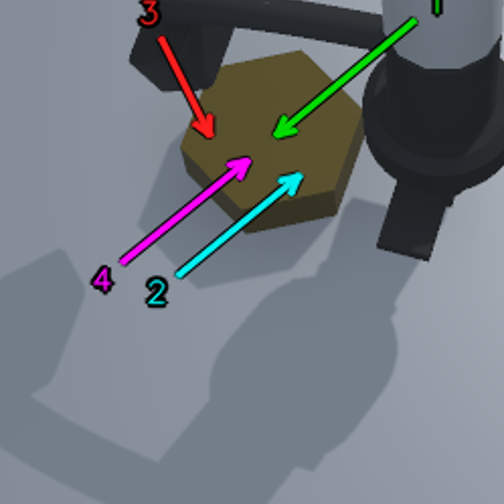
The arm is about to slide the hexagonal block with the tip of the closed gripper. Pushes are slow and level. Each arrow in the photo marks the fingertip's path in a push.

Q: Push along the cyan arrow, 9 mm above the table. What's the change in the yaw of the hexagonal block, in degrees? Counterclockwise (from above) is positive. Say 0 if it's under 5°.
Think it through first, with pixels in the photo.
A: The push goes from [178, 274] to [298, 176].
In the photo, it goes mostly right.
The center of mass is at [274, 141]. Projected to the push's height, it's at [274, 146].
The push's line passes below the center of mass.
Pushing right, below the center of mass, turns it counterclockwise.
Answer: 35
